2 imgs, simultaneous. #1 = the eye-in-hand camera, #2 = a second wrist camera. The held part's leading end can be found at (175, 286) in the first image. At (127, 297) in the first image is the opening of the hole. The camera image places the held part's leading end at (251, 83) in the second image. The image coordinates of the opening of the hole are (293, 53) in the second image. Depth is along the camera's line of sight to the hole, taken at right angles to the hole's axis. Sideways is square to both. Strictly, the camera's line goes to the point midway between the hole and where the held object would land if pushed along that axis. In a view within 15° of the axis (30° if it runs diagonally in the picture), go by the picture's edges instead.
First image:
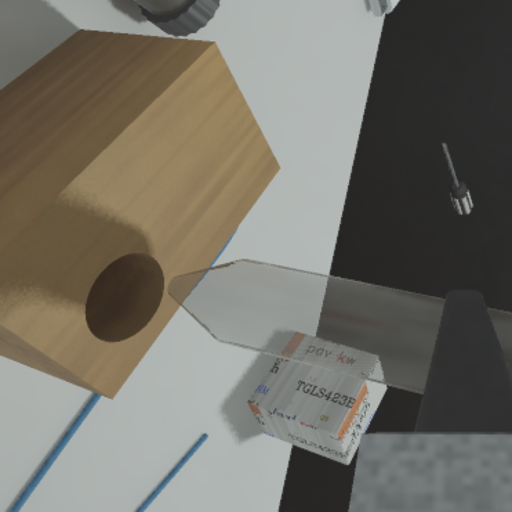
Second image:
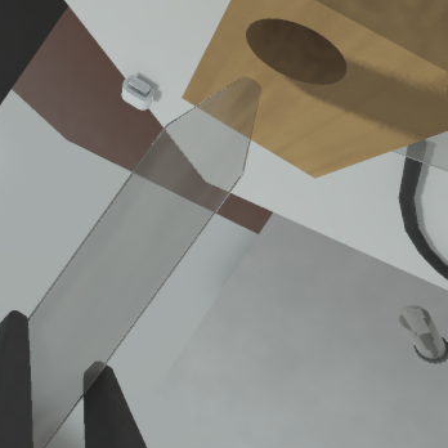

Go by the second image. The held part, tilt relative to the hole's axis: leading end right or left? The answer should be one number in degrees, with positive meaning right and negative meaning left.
1.8

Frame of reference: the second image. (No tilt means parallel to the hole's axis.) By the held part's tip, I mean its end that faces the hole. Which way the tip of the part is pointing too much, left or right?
It points too much to the right.

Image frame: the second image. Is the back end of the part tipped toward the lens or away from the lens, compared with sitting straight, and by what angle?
Away from the lens, 3.1°

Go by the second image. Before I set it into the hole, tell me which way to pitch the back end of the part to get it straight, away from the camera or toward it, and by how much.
Toward the camera by 3.1°

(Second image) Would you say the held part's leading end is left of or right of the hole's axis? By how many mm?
3.8 mm left

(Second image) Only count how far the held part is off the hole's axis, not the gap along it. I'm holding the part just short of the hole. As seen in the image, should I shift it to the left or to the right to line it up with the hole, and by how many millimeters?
To the right, 3.8 mm

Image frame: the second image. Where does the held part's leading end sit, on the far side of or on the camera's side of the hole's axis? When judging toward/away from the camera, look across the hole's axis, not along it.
far side

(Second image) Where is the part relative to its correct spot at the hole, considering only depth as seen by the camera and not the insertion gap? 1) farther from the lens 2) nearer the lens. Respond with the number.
1
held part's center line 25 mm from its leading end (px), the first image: (262, 306)
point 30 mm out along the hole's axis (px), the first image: (227, 327)
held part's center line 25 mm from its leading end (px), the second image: (184, 176)
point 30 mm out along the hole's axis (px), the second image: (213, 173)
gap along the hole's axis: 6.9 mm
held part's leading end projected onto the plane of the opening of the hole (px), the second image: (268, 57)
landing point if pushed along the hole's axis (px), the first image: (154, 280)

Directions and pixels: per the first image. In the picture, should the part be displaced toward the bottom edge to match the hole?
Yes

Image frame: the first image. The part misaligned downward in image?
No
